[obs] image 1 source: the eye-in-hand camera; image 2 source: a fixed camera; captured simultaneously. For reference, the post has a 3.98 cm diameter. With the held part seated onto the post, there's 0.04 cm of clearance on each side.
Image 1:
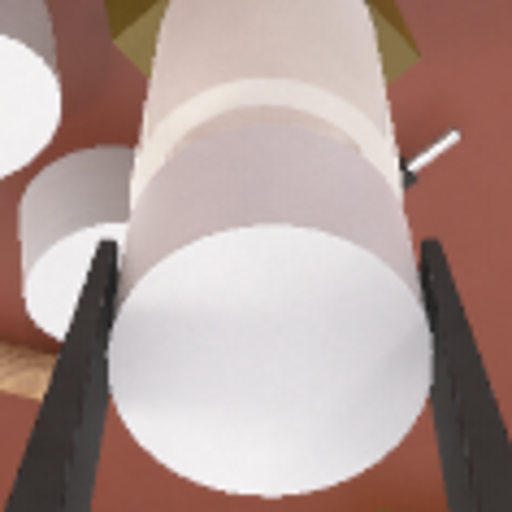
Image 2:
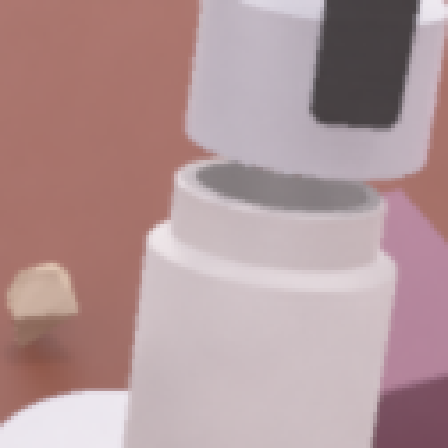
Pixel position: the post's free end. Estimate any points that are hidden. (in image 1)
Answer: [266, 243]
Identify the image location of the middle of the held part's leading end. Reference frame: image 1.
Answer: [267, 252]
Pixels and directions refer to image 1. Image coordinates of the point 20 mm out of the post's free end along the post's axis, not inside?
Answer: [266, 316]
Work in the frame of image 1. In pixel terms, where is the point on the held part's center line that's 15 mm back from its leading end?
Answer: [269, 309]
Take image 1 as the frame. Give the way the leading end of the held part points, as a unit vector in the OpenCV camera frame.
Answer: [-0.02, -0.38, 0.93]
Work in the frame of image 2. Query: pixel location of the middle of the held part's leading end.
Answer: [305, 145]
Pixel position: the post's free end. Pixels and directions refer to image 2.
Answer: [281, 186]
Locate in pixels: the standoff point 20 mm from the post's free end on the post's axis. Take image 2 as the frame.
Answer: [295, 80]
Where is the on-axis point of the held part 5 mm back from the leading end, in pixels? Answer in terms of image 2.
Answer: [309, 118]
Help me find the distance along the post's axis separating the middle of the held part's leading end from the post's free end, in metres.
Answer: 0.0081
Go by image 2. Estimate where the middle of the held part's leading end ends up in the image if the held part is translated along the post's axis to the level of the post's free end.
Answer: [299, 187]
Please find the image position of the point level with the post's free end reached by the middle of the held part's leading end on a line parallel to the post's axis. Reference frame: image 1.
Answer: [267, 224]
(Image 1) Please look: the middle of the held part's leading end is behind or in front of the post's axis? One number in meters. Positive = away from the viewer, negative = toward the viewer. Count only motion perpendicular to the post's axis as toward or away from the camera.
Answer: -0.0035
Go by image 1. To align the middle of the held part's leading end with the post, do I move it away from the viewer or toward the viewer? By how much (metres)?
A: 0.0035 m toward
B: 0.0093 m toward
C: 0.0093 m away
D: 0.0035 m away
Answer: D
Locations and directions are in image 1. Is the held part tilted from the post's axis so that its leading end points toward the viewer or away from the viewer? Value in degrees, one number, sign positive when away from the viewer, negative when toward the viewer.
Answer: 0
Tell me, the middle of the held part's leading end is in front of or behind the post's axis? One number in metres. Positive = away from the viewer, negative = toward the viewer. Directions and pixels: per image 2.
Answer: +0.0007
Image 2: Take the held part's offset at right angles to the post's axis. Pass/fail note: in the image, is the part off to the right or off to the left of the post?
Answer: Off to the right
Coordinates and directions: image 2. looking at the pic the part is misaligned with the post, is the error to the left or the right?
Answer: to the right
